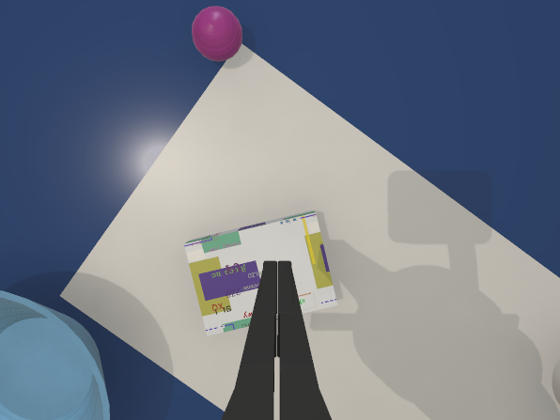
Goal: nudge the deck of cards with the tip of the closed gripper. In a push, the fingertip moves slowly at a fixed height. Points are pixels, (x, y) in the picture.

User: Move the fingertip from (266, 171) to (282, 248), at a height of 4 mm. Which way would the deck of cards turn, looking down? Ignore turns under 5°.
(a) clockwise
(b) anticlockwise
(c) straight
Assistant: a
